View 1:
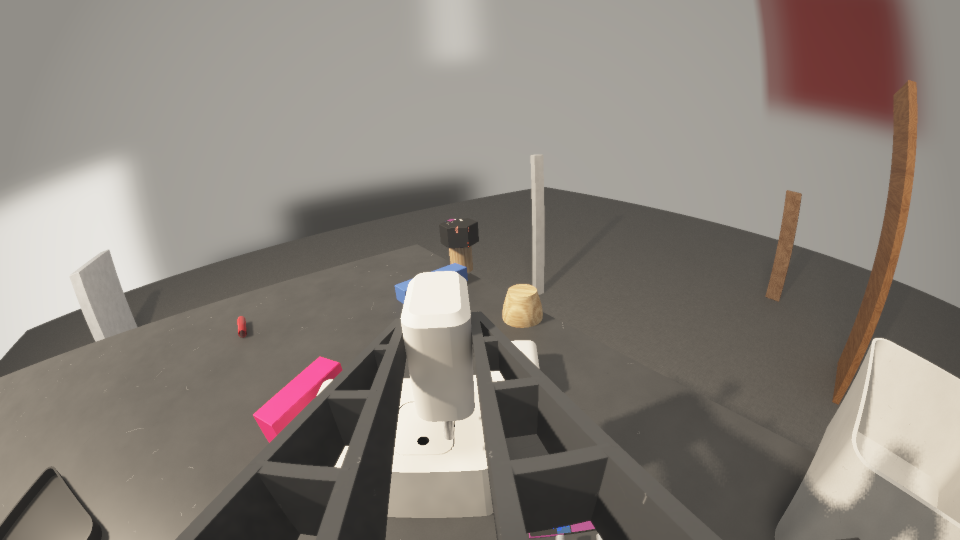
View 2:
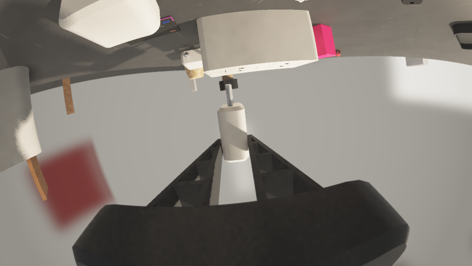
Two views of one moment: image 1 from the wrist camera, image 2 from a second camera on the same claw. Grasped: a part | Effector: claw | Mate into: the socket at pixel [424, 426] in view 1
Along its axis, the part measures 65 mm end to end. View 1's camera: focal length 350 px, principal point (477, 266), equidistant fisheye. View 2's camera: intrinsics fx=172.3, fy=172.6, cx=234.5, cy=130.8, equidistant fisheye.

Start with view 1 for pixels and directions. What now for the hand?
Twist the part 2° clockwise, as seen from its rear end. Move the part 11.6 mm left and 11.1 mm away from the camera. Then guide it straight in.

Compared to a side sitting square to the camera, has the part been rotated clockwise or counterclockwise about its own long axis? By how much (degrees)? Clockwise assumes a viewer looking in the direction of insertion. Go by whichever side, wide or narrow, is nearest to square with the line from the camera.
Clockwise, 4°

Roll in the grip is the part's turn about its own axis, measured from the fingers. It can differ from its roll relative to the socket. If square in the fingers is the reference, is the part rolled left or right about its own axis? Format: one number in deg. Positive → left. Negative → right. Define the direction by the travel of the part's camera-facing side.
0
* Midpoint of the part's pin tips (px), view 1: (449, 421)
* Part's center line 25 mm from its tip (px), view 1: (444, 379)
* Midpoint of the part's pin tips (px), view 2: (228, 84)
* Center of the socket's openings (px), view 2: (241, 69)
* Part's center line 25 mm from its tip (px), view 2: (231, 112)
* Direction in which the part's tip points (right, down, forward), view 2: [-0.11, -0.96, -0.24]
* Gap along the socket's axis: 12.4 mm
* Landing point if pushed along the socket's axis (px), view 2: (226, 70)
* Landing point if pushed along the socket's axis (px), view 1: (452, 438)

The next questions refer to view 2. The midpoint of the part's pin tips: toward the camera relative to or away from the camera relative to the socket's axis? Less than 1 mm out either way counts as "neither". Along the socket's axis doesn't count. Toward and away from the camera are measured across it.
Toward

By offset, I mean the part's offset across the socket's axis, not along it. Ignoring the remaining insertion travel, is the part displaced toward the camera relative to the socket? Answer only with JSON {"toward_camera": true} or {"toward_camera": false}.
{"toward_camera": true}
